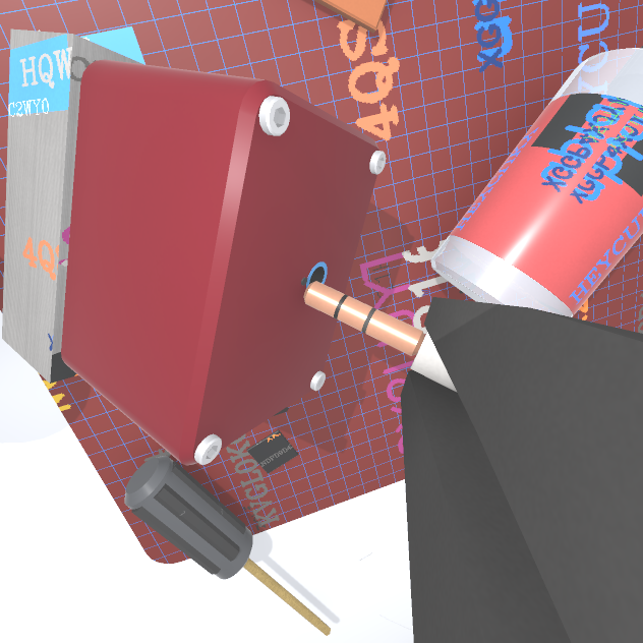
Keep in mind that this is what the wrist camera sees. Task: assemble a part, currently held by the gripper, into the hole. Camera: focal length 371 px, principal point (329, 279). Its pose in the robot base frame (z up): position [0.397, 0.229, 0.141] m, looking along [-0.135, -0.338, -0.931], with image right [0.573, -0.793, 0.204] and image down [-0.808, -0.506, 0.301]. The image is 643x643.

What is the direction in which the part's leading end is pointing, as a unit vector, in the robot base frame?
[-0.21, 0.80, -0.56]

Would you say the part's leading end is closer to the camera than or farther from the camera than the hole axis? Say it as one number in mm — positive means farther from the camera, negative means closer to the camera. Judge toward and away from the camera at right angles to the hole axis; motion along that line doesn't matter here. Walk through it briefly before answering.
Leading end at (308, 291), hole at (317, 278)
Gap along the axis ≈ 0.6 mm
Pushed straight in, it lands at (306, 290)
Its miss has a component of 5.1 px closer to the camera
Scale that way ≈ 1.89 px/mm
Offset = 5.1 / 1.89 = 2.7 mm
Answer: -2.7

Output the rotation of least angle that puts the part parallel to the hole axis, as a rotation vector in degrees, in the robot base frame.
[-10, 0, 4]

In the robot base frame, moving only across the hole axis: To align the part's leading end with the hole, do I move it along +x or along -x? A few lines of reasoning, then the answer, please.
Move down in the image ≈ -3.7 mm, along [-0.96, -0.15, 0.23]
Move farther from the camera ≈ 2.7 mm, along [-0.05, -0.72, -0.69]
x: -3.7 × -0.96 + 2.7 × -0.05 = 3.4 mm
Answer: +x

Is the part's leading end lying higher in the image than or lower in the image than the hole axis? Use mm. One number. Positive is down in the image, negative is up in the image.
3.7

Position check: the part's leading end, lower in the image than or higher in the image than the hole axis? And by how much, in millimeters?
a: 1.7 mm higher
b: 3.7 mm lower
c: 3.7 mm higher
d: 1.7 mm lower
b

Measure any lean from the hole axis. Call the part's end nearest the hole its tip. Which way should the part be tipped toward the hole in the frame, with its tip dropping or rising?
dropping

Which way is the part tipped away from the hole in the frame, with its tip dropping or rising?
rising

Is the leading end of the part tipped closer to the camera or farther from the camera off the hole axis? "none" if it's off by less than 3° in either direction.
closer

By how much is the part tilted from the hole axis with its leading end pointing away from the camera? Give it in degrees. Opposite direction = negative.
-11

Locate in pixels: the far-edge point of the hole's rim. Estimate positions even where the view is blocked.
(322, 281)

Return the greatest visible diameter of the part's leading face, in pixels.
18

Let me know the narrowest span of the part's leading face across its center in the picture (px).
5

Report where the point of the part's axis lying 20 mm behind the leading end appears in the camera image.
(381, 326)

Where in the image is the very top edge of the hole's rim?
(322, 266)

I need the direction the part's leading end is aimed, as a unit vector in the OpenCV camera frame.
[-0.87, -0.41, 0.28]

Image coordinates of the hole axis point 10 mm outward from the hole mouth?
(350, 292)

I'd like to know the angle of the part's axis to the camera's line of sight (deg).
72
